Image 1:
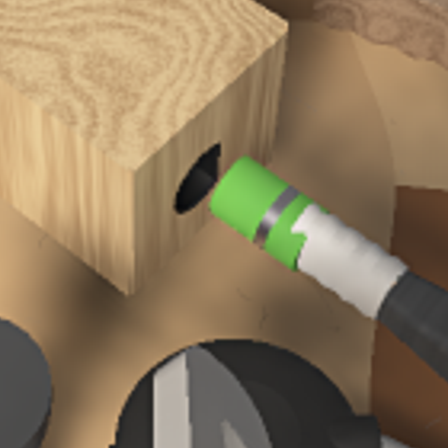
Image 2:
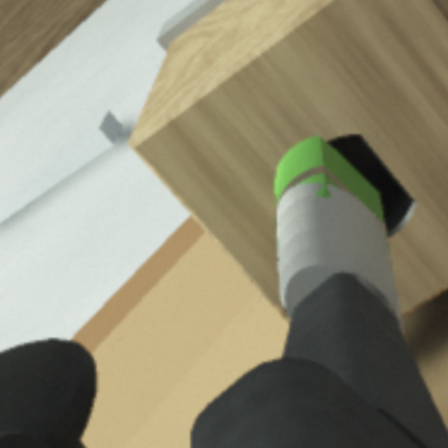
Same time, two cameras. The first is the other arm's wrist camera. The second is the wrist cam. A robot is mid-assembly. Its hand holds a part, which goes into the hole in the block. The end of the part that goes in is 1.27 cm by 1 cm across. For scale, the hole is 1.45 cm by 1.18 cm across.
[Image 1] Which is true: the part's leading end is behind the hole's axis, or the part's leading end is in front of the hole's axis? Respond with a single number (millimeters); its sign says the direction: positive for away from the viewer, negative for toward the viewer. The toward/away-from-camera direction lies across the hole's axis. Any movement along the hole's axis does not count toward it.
-5
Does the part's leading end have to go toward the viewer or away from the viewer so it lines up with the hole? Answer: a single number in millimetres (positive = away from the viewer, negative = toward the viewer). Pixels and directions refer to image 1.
5
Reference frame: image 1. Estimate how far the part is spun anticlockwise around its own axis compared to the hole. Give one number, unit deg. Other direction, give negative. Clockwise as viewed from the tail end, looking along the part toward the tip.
5.1
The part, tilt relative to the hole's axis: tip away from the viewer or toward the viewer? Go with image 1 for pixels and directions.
Toward
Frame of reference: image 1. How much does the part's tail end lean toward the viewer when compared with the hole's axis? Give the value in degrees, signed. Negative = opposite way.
-4.1
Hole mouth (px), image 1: (201, 178)
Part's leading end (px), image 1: (230, 182)
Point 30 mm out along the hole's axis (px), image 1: (335, 274)
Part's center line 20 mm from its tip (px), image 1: (324, 247)
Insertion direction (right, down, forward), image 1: [-0.73, -0.54, 0.42]
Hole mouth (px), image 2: (357, 191)
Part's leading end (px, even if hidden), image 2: (327, 181)
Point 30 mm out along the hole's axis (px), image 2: (356, 300)
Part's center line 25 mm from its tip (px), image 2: (338, 276)
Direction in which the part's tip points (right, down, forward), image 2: [-0.09, -0.44, 0.89]
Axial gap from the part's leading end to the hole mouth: 7 mm
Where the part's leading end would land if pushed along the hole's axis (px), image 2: (328, 160)
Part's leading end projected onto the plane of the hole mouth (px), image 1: (201, 162)
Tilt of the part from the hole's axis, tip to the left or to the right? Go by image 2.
Left
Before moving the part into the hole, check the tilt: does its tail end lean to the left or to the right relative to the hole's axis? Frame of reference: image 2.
Right
